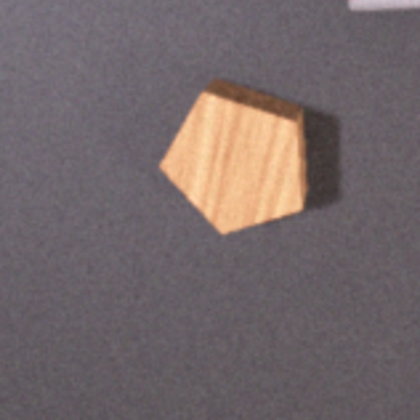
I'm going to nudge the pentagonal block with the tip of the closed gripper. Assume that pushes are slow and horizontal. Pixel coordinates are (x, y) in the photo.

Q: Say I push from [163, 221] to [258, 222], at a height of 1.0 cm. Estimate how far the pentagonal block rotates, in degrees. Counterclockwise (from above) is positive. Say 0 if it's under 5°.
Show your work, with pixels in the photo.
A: In the photo, it goes mostly right.
The center of mass is at [241, 158].
The push's line passes below the center of mass.
Pushing right, below the center of mass, turns it counterclockwise.
Answer: 32
